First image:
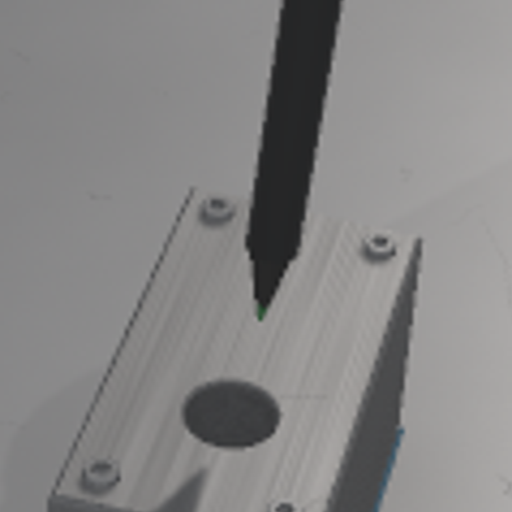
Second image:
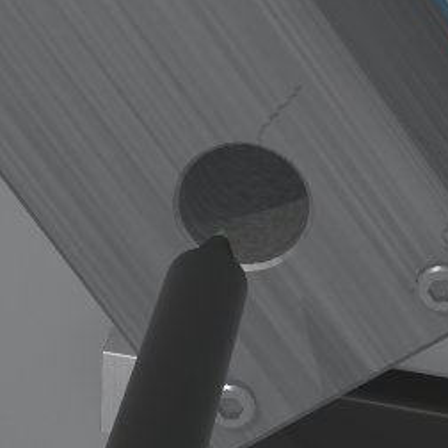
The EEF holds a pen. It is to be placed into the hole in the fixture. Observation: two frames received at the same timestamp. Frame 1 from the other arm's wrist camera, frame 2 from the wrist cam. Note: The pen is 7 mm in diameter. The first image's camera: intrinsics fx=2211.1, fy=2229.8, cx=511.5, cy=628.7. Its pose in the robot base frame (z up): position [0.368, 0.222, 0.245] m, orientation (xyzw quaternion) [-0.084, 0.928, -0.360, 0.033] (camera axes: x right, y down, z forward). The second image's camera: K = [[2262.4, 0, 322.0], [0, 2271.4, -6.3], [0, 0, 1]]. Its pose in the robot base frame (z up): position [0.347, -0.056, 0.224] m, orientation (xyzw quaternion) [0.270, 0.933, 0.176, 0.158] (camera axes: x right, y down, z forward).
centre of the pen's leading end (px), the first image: [260, 320]
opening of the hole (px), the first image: [231, 413]
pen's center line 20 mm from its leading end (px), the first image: [280, 196]
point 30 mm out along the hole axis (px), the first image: [239, 239]
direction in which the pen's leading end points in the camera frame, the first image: [-0.21, 0.68, 0.71]
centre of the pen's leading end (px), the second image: [222, 233]
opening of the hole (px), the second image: [243, 207]
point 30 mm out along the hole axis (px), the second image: [198, 365]
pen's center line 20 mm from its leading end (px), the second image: [194, 324]
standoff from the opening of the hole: 14.4 mm
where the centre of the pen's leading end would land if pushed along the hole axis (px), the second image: [242, 165]
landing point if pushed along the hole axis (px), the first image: [255, 399]
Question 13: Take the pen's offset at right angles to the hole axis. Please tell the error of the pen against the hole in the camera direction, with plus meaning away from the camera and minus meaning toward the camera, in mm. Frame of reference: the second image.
-4.2 mm
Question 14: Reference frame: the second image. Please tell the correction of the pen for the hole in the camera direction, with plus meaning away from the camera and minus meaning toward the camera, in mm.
+4.2 mm
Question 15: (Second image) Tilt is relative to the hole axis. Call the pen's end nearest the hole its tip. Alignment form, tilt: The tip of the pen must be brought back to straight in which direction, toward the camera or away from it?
The tip must be brought back 5° toward the camera.
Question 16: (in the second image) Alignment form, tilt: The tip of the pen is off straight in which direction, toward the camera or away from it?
The tip is off straight by 5° away from the camera.
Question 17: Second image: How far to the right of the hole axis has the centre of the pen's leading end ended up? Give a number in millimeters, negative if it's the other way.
-1.2
